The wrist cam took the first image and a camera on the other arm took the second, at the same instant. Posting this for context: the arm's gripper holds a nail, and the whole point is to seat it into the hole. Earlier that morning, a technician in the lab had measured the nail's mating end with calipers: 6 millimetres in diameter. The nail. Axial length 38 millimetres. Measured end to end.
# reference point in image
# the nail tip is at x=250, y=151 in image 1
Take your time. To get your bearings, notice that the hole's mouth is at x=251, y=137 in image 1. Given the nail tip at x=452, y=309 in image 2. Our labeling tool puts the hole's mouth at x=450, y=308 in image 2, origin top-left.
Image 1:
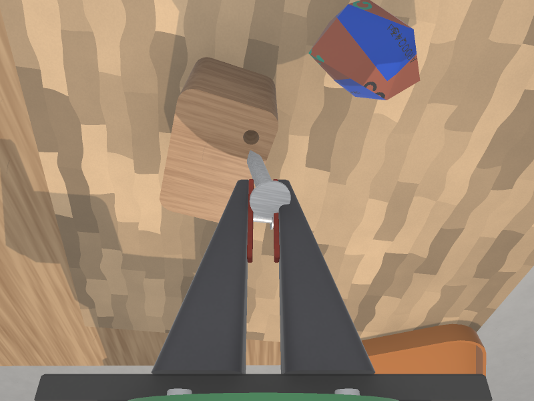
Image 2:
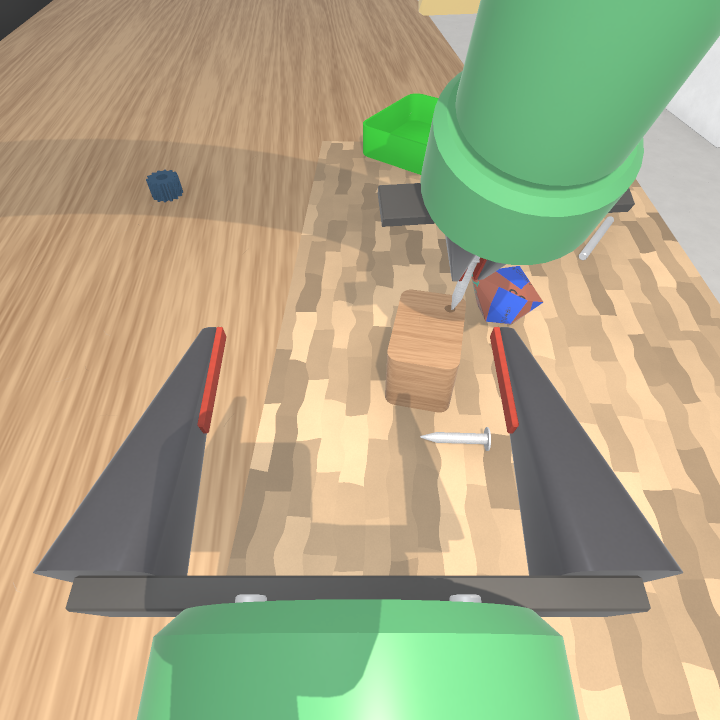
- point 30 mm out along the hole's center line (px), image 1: x=248, y=178
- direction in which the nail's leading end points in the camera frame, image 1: [-0.19, -0.53, 0.82]
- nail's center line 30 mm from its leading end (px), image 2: x=469, y=266
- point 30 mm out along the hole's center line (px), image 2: x=457, y=268
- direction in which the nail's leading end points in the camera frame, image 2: [-0.18, 0.71, 0.68]
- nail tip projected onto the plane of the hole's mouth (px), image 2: x=451, y=313
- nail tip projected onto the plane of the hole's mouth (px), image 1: x=250, y=147
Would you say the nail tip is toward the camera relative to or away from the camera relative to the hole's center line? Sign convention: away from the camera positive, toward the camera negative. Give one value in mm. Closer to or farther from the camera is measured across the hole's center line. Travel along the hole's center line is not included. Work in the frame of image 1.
+4
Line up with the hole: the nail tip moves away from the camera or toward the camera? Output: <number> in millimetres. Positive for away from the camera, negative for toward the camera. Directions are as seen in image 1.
-4
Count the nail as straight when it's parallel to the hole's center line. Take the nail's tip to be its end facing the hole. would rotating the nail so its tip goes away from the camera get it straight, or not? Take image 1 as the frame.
no
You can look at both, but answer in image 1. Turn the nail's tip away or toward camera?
toward
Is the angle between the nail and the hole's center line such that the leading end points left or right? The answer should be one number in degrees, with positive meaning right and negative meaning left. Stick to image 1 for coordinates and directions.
-11
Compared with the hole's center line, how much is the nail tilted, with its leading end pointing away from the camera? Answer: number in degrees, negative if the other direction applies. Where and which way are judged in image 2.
-8
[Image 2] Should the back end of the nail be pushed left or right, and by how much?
Left, 9°
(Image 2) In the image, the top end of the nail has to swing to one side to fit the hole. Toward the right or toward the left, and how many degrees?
Toward the left, 9°
